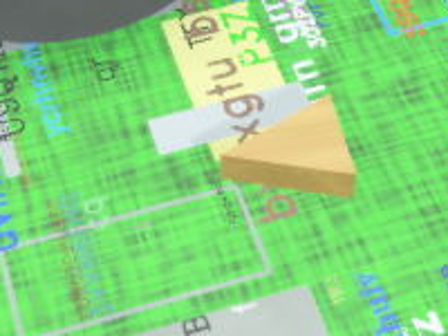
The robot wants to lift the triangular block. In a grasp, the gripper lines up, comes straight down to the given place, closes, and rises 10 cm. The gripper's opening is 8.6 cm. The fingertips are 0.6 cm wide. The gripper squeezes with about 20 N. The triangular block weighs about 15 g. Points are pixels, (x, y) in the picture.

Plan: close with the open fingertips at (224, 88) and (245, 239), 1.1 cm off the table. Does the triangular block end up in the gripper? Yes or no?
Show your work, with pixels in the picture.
Way in: clear.
The fingers overlap it by 0.8 cm from their tips.
Width at the pads: 0.7 cm
Once gripped, the pads press on it about 25° from head-on.
Weight: about 15 g
Center of mass: (301, 152), 3.1 cm horizontally from the middle of where it's gripped
The pads can hold that.
Answer: Yes
